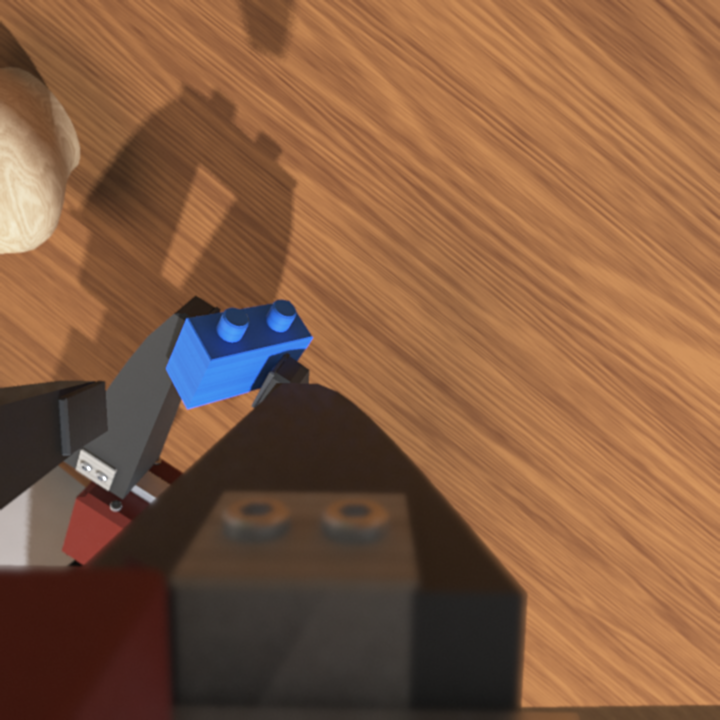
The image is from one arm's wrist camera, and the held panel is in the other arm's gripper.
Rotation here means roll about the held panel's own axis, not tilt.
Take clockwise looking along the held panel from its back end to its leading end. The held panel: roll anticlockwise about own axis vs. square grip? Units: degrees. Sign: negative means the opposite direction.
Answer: 31
